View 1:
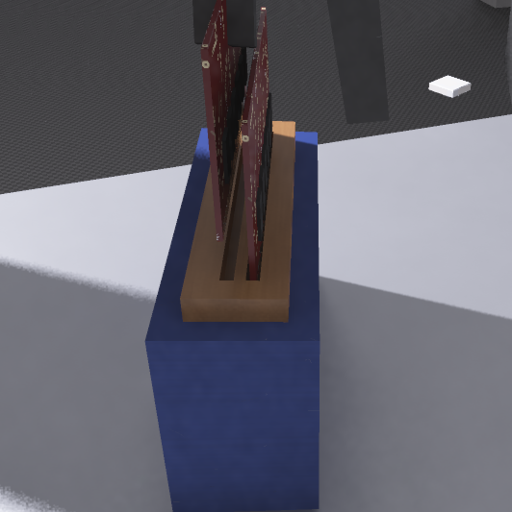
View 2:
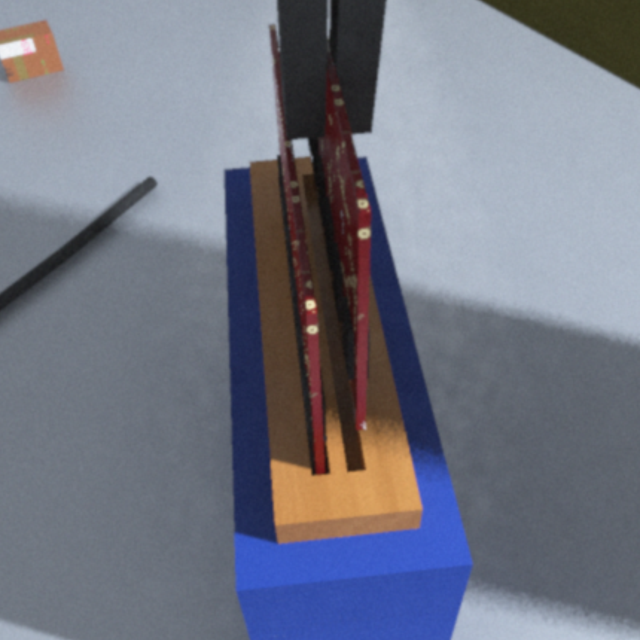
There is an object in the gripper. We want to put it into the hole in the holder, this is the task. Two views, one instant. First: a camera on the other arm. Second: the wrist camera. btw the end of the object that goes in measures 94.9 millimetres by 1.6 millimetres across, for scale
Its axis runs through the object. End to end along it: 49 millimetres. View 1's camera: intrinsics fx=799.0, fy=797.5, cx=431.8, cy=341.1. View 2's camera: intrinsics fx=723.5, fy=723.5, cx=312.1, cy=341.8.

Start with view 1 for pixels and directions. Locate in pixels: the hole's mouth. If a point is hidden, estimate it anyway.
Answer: (239, 194)
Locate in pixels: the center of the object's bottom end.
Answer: (234, 160)
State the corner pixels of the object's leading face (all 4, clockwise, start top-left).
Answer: (241, 103), (246, 103), (224, 237), (217, 237)
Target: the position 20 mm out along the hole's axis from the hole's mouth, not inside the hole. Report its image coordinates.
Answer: (235, 133)
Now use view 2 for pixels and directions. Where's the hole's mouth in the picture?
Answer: (328, 294)
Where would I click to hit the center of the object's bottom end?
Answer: (330, 256)
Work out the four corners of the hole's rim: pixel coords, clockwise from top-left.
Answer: (302, 175), (315, 174), (365, 468), (346, 470)
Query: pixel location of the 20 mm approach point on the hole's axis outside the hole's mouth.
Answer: (325, 228)
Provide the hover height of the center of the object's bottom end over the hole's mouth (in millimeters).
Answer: 11.4 mm
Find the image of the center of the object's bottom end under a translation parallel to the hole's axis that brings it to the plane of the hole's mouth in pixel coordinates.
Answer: (331, 292)
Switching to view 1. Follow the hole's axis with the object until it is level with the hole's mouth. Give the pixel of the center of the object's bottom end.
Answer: (236, 194)
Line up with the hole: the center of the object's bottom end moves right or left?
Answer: right
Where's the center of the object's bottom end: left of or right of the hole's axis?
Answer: left
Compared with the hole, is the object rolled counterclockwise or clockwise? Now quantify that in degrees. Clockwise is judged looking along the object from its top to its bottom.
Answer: 0 degrees
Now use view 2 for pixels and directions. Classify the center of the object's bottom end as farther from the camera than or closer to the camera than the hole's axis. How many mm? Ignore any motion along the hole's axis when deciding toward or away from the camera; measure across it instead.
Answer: farther, 0.5 mm
